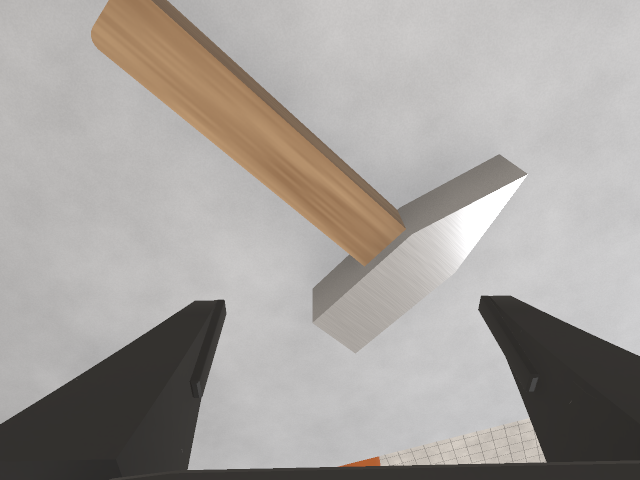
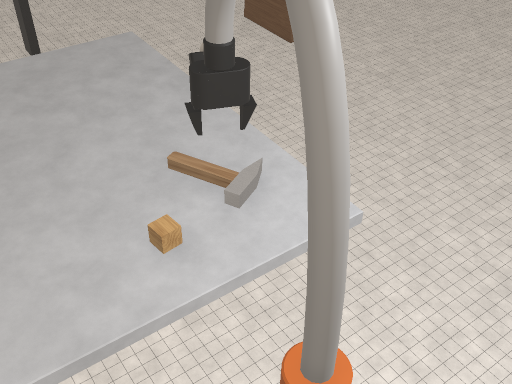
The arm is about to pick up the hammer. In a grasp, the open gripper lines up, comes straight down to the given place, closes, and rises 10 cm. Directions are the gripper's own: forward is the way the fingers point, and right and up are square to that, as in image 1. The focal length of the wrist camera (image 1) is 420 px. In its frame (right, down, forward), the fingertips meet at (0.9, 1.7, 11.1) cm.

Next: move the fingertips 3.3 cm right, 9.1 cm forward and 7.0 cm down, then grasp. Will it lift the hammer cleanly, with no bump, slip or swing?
No

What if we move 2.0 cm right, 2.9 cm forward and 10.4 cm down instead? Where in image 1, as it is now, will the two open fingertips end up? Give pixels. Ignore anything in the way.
(310, 459) and (462, 456)

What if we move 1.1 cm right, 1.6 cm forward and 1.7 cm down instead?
(274, 319) and (484, 316)

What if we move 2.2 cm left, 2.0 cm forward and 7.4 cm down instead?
(197, 433) and (371, 429)

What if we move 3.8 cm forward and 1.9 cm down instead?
(250, 287) and (433, 284)
